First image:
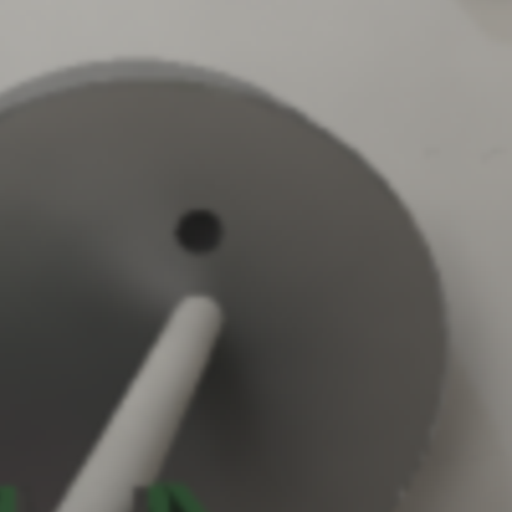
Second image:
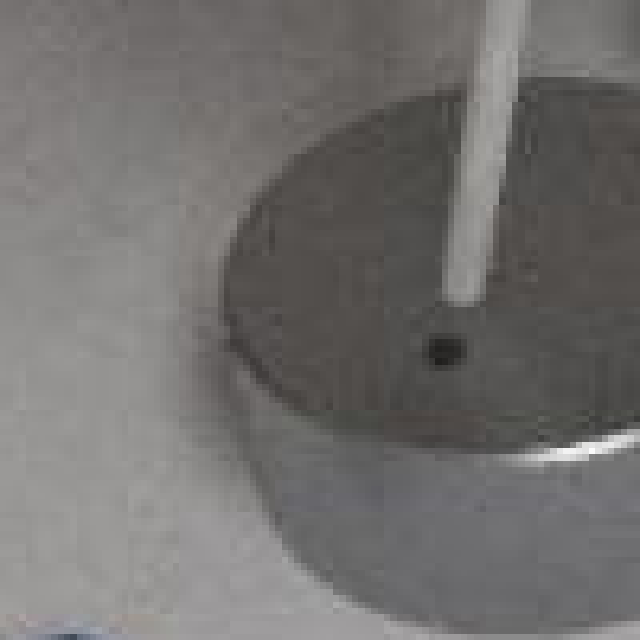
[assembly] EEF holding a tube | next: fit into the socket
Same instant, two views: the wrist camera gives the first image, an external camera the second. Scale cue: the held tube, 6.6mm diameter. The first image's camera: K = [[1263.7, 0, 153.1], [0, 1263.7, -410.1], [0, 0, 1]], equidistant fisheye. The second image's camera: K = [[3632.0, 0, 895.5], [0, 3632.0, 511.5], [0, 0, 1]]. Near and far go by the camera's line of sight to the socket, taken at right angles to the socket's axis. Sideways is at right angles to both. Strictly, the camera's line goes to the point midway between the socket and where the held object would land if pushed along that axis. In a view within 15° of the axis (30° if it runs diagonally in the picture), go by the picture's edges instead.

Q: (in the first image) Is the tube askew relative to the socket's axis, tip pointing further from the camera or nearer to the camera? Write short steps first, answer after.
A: Tip at (198, 317)
50 mm back along its center line: (137, 439)
If it were straight, that would be at (243, 443)
The difference has a component of 34.1 px nearer to the camera
At about 8.44 px/mm, that's 34.1 / 8.44 = 4.0 mm
Its tail end leans asin(4.0 / 50) = 5° that way, so its tip points further from the camera
=> further

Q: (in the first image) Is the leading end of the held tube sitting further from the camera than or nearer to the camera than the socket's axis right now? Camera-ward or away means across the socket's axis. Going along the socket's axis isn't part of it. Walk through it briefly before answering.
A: The first image: tip at (198, 317), socket at (199, 231)
The second image: tip at (461, 288), socket at (446, 350)
Let g be the gap along the axis, d the offset away from the first image's camera, and s the offset to the right in the first image
s ≈ -4.6 mm
In the first image it looks 11.5 mm out along the axis: 0.23 g + 0.97 d + 0.05 s = 11.5
In the second image it looks 8.7 mm out along the axis: 0.76 g + 0.65 d - 0.06 s = 8.7
Solving: g = 0.9 mm, d = 11.9 mm
=> further

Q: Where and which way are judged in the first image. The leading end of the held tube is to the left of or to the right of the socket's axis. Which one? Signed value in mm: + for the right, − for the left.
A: -4.6

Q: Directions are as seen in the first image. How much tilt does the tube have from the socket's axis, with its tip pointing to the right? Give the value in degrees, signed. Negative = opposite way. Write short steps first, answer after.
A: Tip at (198, 317)
50 mm back along its center line: (137, 439)
If it were straight, that would be at (243, 443)
The difference has a component of 96.9 px to the left
At about 9.68 px/mm, that's 96.9 / 9.68 = 10.0 mm
Its tail end leans asin(10.0 / 50) = 12° that way, so its tip points to the right
=> 12
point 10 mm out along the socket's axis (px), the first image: (206, 247)
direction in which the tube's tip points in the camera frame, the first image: [0.16, 0.29, 0.94]
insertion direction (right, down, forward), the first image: [-0.06, 0.29, 0.96]
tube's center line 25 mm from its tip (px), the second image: (481, 160)
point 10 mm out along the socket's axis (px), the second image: (438, 298)
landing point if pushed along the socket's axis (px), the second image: (462, 293)
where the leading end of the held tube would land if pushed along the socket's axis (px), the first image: (197, 316)
